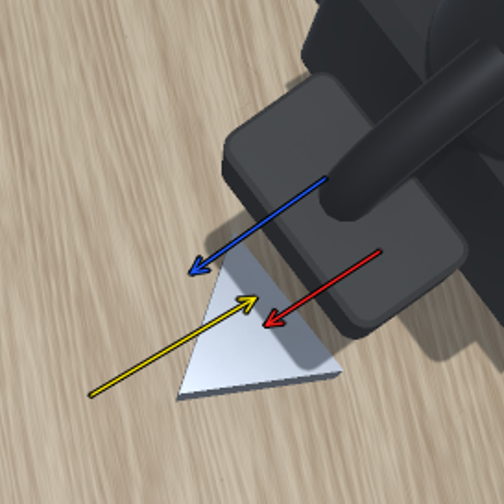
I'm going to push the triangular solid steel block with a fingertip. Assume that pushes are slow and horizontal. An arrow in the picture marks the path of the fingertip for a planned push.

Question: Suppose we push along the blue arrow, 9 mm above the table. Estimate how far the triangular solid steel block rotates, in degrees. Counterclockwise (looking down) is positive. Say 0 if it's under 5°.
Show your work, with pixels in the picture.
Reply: The push goes from (325, 178) to (191, 272).
In the picture, it goes mostly left.
The center of mass is at (249, 335).
The push's line passes above the center of mass.
Pushing left, above the center of mass, turns it counterclockwise.
Answer: 36
